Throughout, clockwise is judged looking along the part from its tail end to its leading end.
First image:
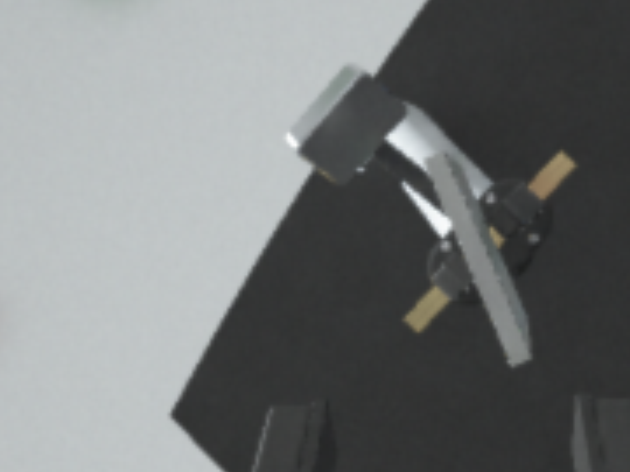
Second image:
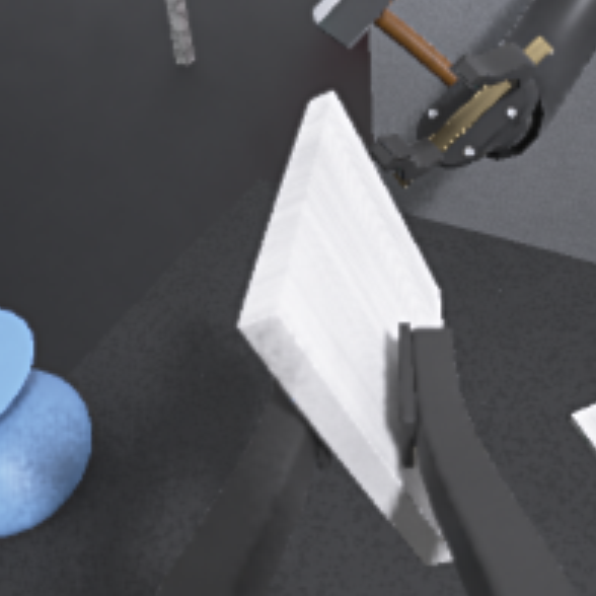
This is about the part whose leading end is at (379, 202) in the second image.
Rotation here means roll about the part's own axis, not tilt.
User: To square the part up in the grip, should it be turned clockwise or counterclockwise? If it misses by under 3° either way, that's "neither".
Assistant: clockwise
